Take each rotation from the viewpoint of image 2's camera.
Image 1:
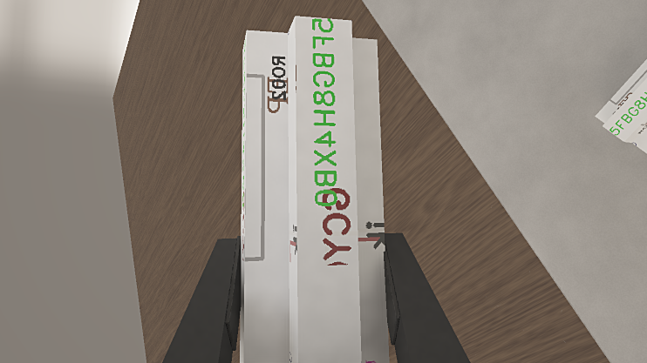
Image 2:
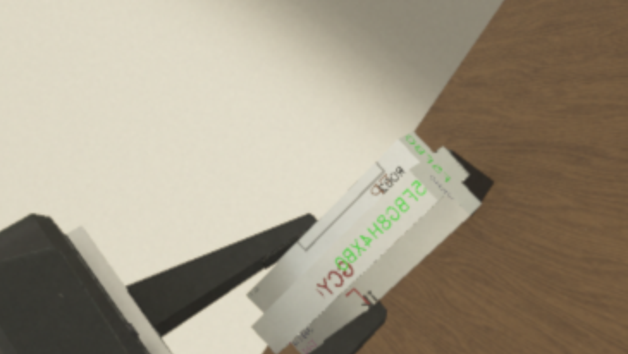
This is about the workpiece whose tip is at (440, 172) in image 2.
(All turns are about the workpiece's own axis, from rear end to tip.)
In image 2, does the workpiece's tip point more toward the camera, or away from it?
toward
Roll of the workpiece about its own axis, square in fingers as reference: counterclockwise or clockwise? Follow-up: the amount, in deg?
12 degrees counterclockwise
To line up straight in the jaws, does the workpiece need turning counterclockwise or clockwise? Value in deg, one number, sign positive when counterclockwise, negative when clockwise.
-12
